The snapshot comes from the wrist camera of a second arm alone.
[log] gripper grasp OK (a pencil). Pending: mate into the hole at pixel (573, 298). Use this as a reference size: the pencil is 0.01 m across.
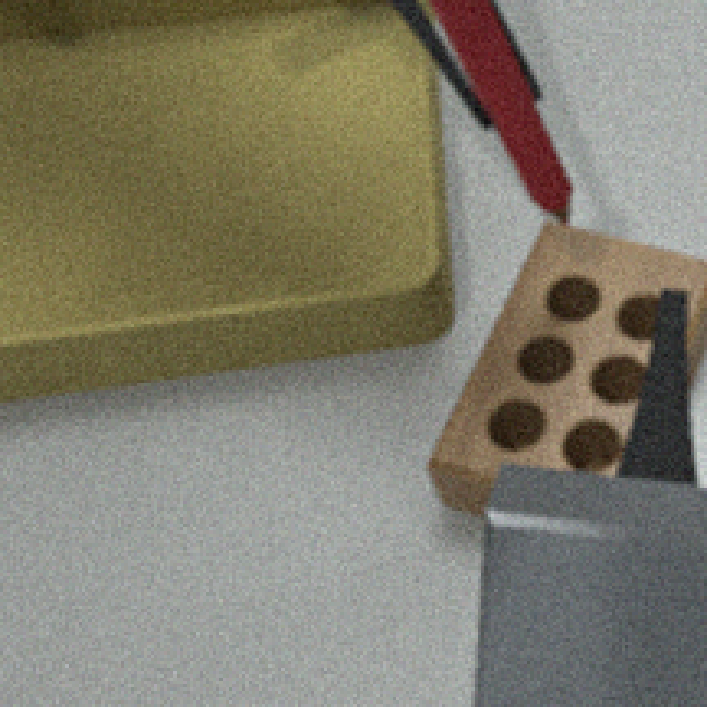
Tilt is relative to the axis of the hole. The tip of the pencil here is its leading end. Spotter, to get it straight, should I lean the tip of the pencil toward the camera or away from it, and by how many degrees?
Toward the camera, 4°

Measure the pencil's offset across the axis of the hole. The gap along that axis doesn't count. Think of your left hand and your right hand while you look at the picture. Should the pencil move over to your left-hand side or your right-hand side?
It should move over to the left-hand side.

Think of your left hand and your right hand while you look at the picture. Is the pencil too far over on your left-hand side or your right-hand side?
It's too far over on the right-hand side.

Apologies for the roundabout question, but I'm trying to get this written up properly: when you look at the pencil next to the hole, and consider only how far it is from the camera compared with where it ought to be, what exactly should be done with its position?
Move it closer to the camera

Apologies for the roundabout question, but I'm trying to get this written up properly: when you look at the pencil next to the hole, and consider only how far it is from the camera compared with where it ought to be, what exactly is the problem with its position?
It's too far from the camera

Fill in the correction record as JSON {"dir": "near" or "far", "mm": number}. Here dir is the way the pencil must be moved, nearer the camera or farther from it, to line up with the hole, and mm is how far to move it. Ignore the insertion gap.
{"dir": "near", "mm": 6}

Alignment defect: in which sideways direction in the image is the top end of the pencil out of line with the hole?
Left

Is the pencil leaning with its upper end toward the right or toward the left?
Its upper end is leaning toward the left.

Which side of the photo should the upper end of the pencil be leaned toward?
The right.
